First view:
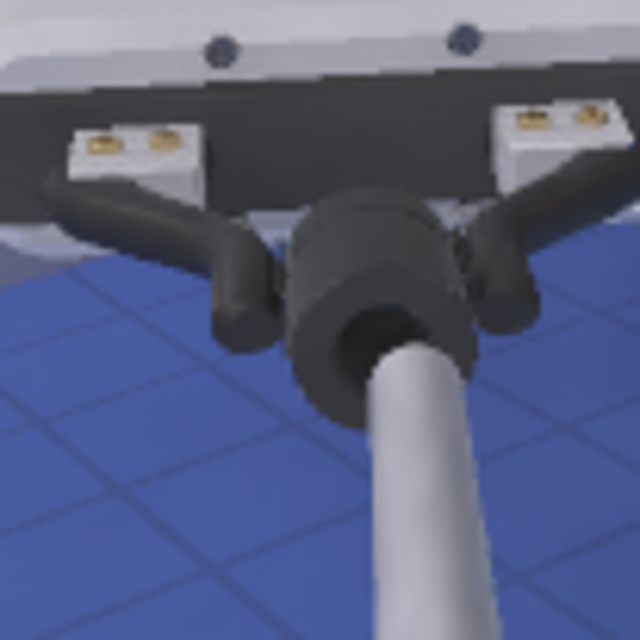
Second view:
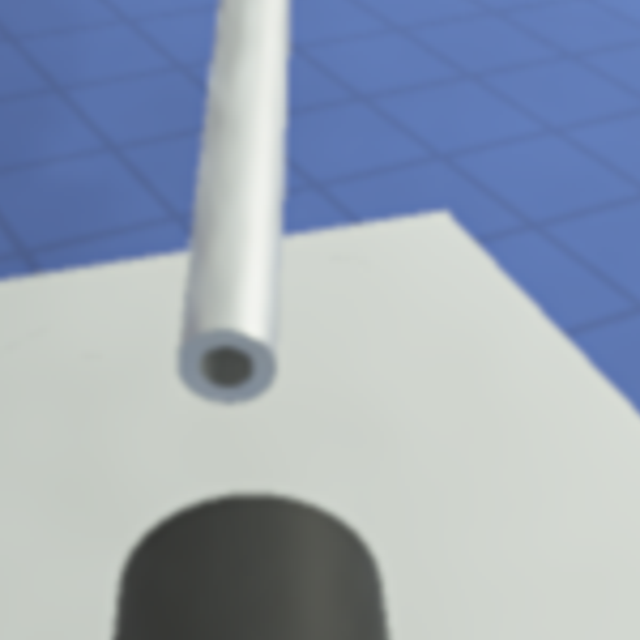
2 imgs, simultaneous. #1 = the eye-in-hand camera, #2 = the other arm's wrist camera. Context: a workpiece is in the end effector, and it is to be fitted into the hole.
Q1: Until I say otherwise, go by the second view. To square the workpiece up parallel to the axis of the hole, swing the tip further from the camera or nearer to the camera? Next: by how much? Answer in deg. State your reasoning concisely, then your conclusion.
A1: Tip at [226, 367]
50 mm back along its center line: [248, 79]
If it were straight, that would be at [227, 127]
The difference has a component of 49.4 px nearer to the camera
At about 7.55 px/mm, that's 49.4 / 7.55 = 6.5 mm
Its rear end leans asin(6.5 / 50) = 7° that way, so its tip points further from the camera
Answer: 7° nearer
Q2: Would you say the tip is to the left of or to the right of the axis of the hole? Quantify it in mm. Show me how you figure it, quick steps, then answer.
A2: Tip at [226, 367], hole at [250, 593]
Gap along the axis ≈ 21.2 mm
Pushed straight in, it lands at [225, 531]
Its miss has a component of 24.2 px to the left
Scale that way ≈ 13.13 px/mm
Offset = 24.2 / 13.13 = 1.8 mm
Answer: 1.8 mm left
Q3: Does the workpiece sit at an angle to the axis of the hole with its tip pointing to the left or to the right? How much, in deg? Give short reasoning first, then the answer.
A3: Tip at [226, 367]
50 mm back along its center line: [248, 79]
If it were straight, that would be at [227, 127]
The difference has a component of 20.7 px to the right
At about 8.28 px/mm, that's 20.7 / 8.28 = 2.5 mm
Its rear end leans asin(2.5 / 50) = 3° that way, so its tip points to the left
Answer: 3° left
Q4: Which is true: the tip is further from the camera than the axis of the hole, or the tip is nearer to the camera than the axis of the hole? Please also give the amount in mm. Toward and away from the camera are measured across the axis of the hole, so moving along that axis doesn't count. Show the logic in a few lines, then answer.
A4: The second view: tip at [226, 367], hole at [250, 593]
The first view: tip at [416, 389], hole at [384, 352]
Let g be the gap along the axis, d the offset away from the second view's camera, and s the offset to the right in the second view
s ≈ -1.8 mm
In the second view it looks 19.2 mm out along the axis: 0.7 g - 0.72 d - 0.01 s = 19.2
In the first view it looks 4.0 mm out along the axis: 0.44 g + 0.89 d - 0.09 s = 4.0
Solving: g = 21.1 mm, d = -6.1 mm
Answer: 6.1 mm nearer
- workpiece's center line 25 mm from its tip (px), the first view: [424, 486]
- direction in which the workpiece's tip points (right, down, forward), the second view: [-0.03, 0.54, -0.84]
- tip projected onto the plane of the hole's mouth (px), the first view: [399, 300]
